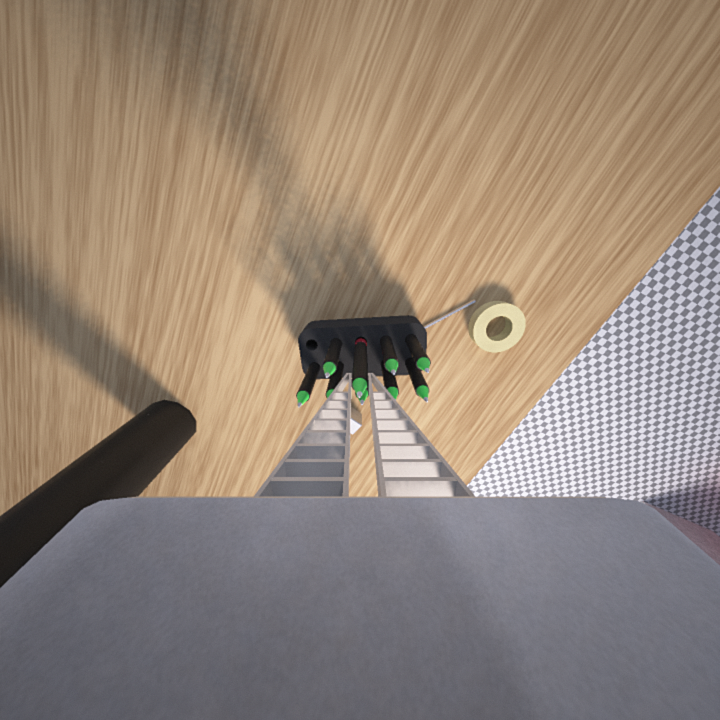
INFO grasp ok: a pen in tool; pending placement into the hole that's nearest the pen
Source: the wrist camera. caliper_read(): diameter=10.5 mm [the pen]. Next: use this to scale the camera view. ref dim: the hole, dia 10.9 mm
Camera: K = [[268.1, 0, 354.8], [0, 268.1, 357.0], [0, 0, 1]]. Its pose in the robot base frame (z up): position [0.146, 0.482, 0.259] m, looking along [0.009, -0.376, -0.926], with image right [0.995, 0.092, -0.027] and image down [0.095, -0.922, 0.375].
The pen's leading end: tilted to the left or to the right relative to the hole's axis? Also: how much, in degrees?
right, 0.1°

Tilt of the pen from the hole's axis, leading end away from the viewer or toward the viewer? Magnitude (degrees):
away, 0.4°

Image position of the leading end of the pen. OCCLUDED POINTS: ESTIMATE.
(360, 343)

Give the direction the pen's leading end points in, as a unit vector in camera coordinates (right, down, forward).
[0.03, -0.37, 0.93]

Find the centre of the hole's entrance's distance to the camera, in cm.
24.3 cm

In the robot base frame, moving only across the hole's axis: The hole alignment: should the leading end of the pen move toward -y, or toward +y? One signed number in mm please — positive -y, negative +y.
0

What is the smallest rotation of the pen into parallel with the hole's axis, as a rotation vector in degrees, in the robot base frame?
[0, 0, 0]

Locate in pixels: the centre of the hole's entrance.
(360, 342)

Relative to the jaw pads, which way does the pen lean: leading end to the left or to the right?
right

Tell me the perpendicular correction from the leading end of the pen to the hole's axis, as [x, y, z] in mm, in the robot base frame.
[0.0, -0.2, 0.0]
